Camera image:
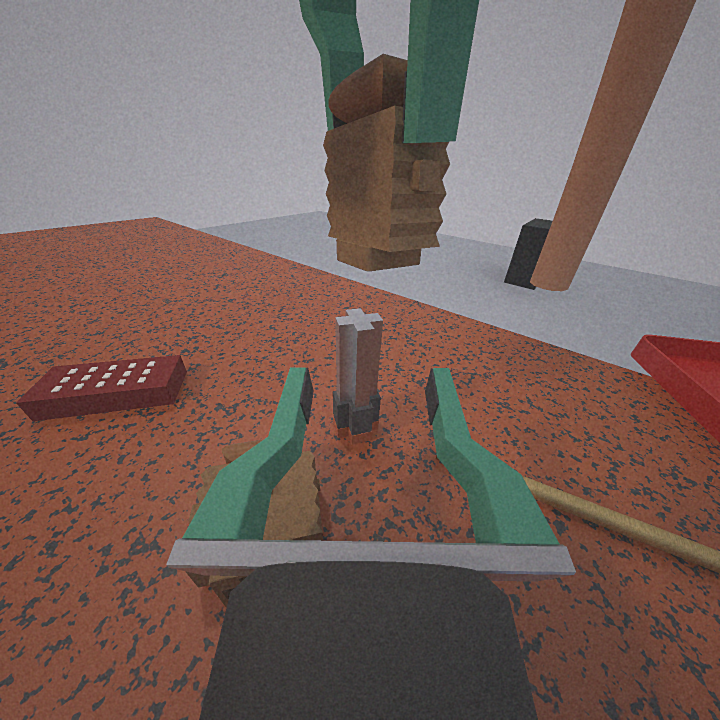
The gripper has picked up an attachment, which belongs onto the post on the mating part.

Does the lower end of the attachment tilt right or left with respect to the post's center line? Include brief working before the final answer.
Lower end at (377, 262)
50 mm back along its center line: (381, 121)
If it were straight, that would be at (386, 119)
The difference has a component of 5.5 px left
At about 2.78 px/mm, that's 5.5 / 2.78 = 2.0 mm
Its top leans asin(2.0 / 50) = 2° that way, so its lower end points right
Answer: Right
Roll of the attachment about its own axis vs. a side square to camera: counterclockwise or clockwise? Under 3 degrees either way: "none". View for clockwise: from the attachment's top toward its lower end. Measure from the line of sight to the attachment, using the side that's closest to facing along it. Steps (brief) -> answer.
Across its lower end, its midline runs from (350, 265) to (402, 259)
Square to the camera, that would run from (346, 261) to (408, 262)
So it's rolled about 34° counterclockwise
Answer: Counterclockwise
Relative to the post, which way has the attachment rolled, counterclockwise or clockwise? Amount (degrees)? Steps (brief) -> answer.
Across its lower end, its midline runs from (350, 265) to (402, 259)
Matched to the post, that would run from (347, 264) to (405, 260)
So it's rolled about 14° counterclockwise
Answer: 14 degrees counterclockwise
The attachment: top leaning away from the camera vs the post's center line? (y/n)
Yes
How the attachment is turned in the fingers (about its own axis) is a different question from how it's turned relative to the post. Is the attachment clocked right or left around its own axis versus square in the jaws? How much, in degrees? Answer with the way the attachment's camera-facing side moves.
2 degrees right
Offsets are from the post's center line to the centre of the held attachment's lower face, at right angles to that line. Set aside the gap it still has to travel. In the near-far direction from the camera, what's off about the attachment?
It's too far from the camera.
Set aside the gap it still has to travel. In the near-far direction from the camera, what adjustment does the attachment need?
Move it nearer the camera.
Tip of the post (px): (359, 318)
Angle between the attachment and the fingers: 7 degrees
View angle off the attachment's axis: 79 degrees
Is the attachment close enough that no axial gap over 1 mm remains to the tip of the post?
No
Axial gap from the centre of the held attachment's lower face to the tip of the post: 27.8 mm
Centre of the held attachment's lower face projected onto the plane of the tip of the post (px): (373, 317)
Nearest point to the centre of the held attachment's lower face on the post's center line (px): (361, 263)
